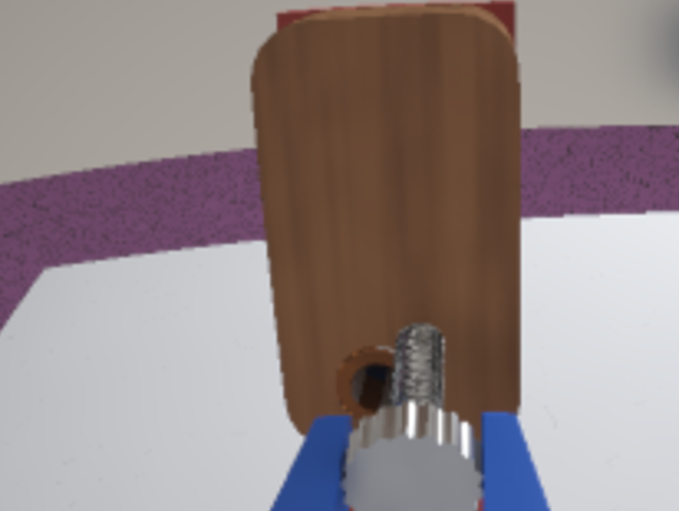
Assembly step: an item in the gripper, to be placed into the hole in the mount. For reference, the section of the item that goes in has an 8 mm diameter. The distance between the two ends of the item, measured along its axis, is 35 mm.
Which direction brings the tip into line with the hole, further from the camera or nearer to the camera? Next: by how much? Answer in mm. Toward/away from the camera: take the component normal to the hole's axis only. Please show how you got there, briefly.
Tip at [419, 341], hole at [377, 388]
Gap along the axis ≈ 1.8 mm
Pushed straight in, it lands at [420, 337]
Its miss has a component of 57.4 px nearer to the camera
Scale that way ≈ 5.51 px/mm
Offset = 57.4 / 5.51 = 10.4 mm
=> Further, 10.4 mm
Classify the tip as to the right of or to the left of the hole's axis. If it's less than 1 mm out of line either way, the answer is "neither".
Right
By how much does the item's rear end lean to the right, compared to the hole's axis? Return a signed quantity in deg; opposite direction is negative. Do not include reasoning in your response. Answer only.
3
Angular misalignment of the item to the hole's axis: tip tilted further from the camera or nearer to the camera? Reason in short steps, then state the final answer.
Tip at [419, 341]
30 mm back along its center line: [413, 466]
If it were straight, that would be at [406, 431]
The difference has a component of 35.8 px further from the camera
At about 6.43 px/mm, that's 35.8 / 6.43 = 5.6 mm
Its rear end leans asin(5.6 / 30) = 11° that way, so its tip points nearer to the camera
=> Nearer
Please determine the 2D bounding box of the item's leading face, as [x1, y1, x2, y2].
[396, 322, 443, 361]
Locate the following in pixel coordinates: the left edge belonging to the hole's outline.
[350, 383]
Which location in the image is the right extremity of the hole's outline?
[403, 392]
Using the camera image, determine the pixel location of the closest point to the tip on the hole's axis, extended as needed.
[376, 392]
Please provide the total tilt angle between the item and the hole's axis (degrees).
11 degrees
